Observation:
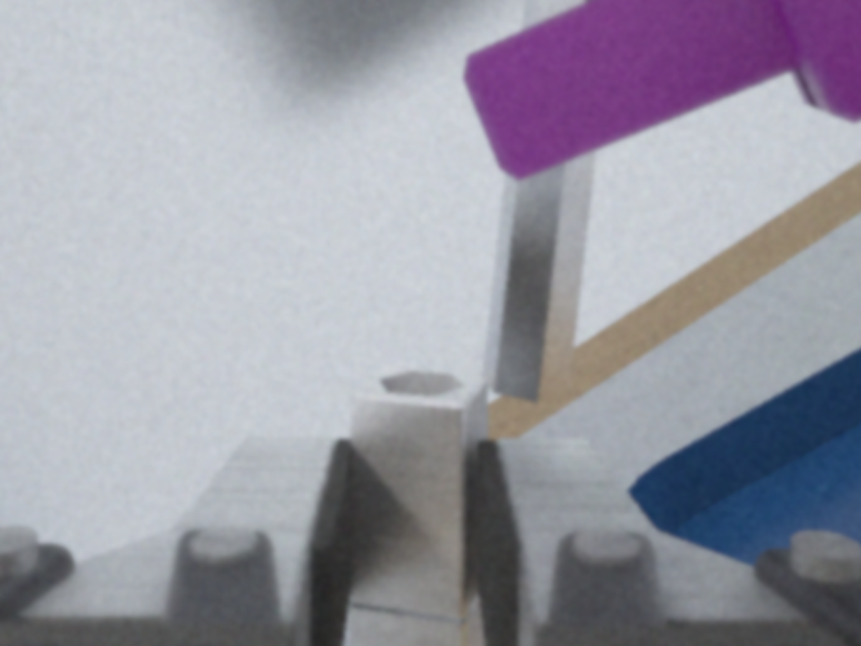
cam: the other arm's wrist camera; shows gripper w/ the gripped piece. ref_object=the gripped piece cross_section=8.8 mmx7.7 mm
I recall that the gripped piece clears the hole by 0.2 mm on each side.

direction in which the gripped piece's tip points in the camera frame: [-0.11, 0.99, 0.01]
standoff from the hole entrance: 0.7 mm
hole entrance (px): (421, 383)

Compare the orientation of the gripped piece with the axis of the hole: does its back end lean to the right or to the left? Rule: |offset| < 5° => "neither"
right

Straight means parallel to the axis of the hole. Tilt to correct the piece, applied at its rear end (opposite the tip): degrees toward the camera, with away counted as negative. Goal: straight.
-2°

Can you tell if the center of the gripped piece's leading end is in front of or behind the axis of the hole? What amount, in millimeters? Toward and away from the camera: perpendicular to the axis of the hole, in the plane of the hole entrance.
2.8 mm in front
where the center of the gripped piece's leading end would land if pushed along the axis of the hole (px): (524, 393)
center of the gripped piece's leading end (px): (524, 386)
